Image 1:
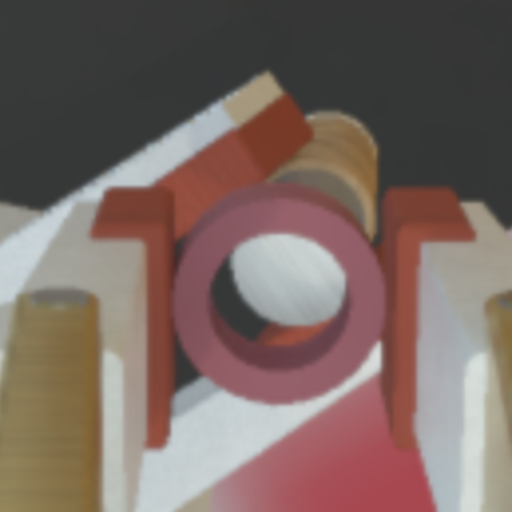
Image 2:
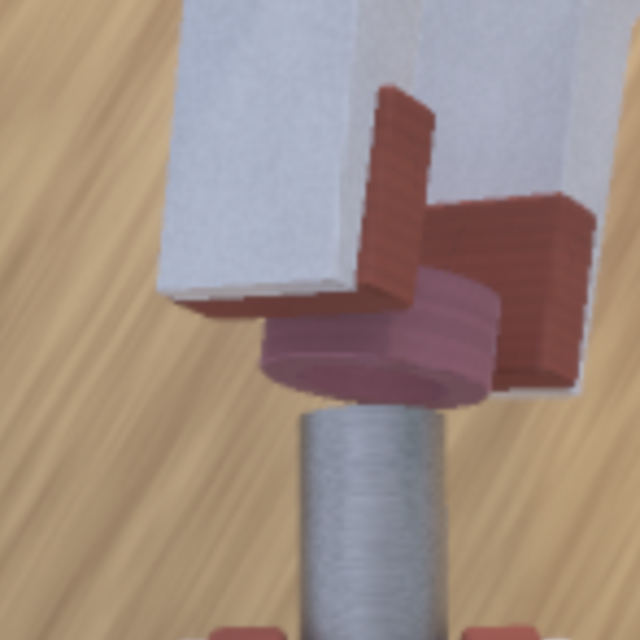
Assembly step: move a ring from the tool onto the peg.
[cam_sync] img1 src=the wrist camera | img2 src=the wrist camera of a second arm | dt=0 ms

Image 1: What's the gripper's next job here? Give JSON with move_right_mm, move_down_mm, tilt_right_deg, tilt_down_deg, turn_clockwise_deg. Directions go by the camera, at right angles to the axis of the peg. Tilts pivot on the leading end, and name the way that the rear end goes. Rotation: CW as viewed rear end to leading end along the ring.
{"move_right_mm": 2.0, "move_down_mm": -1.6, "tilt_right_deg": -4, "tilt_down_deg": -6, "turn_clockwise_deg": 0}
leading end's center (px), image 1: (277, 280)
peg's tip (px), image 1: (297, 261)
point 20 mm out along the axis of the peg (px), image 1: (288, 292)
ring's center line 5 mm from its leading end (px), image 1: (278, 293)
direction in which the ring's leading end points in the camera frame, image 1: [-0.01, -0.21, 0.98]
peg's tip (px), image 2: (371, 418)
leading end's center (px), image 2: (374, 384)
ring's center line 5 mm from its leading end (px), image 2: (380, 331)
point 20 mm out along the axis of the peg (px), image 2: (370, 209)
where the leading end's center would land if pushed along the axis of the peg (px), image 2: (374, 413)
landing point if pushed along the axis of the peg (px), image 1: (278, 276)
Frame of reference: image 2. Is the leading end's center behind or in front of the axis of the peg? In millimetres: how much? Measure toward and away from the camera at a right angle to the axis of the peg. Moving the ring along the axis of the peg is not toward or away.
in front, 3 mm
